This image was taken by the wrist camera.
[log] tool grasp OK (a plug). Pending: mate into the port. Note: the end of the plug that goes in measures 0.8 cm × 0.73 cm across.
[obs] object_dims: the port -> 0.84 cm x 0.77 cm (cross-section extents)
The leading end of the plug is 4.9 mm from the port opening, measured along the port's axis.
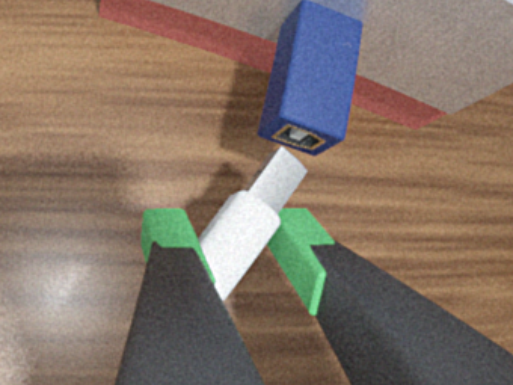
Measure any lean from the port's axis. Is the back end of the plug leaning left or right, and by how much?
Left, 21°
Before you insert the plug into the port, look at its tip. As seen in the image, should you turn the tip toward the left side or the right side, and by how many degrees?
The left side, 21 degrees
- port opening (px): [299, 138]
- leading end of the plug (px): [289, 161]
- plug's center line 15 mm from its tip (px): [247, 219]
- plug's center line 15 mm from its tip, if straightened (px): [271, 232]
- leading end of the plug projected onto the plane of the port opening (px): [294, 138]
